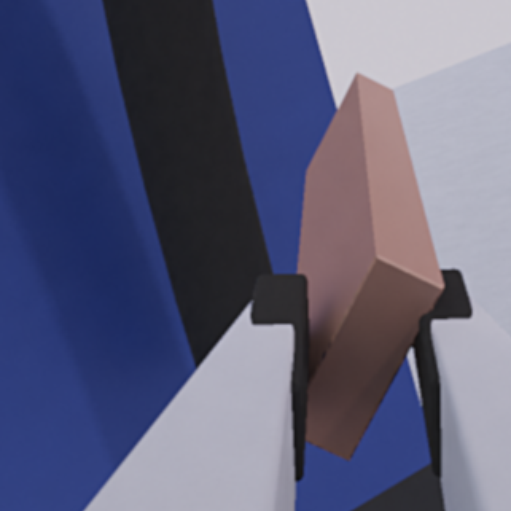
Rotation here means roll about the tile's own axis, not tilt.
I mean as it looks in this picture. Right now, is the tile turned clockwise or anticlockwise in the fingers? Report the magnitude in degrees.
clockwise, 28°
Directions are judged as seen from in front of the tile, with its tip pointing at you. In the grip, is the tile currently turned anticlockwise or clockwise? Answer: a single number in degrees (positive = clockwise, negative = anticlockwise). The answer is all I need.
-28
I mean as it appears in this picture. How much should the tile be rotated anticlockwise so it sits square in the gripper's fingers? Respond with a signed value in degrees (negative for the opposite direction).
28
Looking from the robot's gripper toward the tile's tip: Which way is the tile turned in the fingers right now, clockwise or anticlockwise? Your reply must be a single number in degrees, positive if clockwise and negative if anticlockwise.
28
